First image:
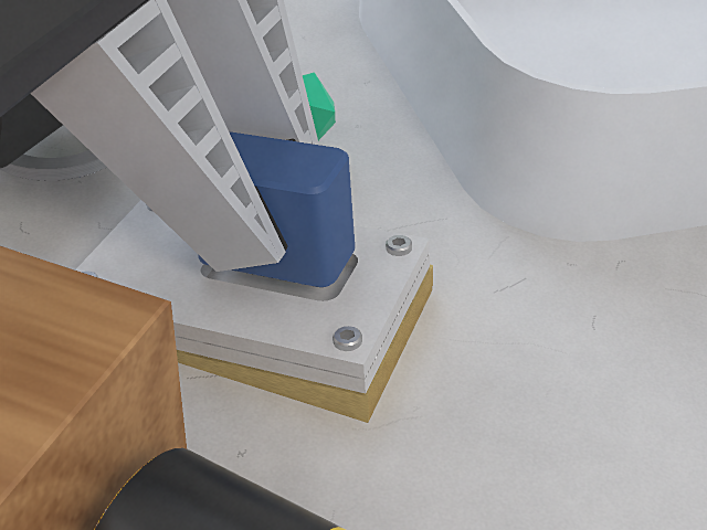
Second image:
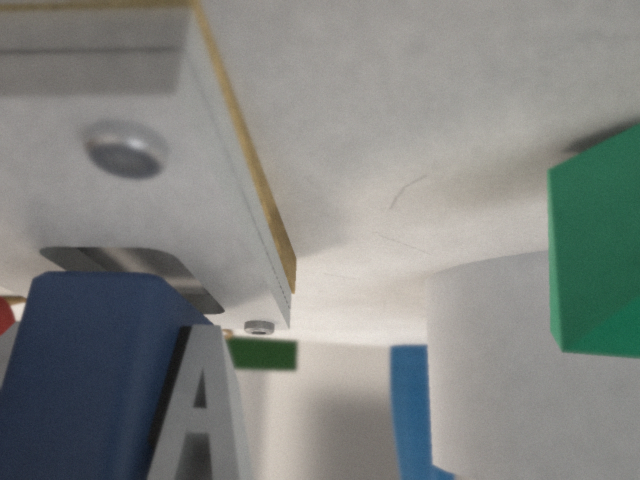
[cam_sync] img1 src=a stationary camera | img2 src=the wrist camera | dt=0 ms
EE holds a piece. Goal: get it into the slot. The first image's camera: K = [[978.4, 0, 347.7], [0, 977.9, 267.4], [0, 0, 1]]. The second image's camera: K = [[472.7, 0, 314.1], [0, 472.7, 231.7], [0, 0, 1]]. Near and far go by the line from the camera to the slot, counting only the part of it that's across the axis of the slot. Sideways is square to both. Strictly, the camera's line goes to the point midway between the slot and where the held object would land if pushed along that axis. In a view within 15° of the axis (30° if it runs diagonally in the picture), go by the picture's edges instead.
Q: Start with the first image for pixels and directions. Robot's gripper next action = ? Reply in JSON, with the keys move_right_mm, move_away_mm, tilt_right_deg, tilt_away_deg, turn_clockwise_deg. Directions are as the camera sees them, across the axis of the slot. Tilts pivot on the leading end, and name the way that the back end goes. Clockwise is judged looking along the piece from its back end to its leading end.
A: {"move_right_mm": 0.2, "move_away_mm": 0.1, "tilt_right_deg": 0, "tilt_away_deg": 0, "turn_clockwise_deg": 0}

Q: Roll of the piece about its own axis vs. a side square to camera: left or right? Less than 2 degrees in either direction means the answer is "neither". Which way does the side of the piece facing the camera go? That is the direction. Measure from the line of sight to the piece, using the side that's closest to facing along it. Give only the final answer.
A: Left

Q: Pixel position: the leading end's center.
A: (277, 255)

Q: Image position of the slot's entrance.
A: (279, 265)

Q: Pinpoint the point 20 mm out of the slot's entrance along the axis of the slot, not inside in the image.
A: (269, 191)

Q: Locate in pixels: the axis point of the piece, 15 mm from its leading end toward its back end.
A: (269, 200)

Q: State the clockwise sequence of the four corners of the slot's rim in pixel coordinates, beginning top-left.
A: (230, 230), (362, 254), (333, 304), (194, 275)

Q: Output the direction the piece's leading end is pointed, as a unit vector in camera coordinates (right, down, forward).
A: [0.06, 0.78, 0.62]

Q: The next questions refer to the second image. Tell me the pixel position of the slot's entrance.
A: (148, 287)

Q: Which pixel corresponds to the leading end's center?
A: (143, 304)

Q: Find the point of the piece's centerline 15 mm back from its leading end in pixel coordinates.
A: (124, 408)

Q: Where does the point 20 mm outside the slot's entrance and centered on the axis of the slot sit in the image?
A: (123, 425)

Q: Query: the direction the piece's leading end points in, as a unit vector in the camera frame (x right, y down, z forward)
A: [0.03, -0.91, 0.40]

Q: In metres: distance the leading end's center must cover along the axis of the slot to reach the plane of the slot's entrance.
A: 0.0028 m

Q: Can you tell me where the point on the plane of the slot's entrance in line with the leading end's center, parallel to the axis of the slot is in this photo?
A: (147, 287)

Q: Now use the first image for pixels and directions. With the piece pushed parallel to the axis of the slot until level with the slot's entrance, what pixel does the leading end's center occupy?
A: (278, 265)
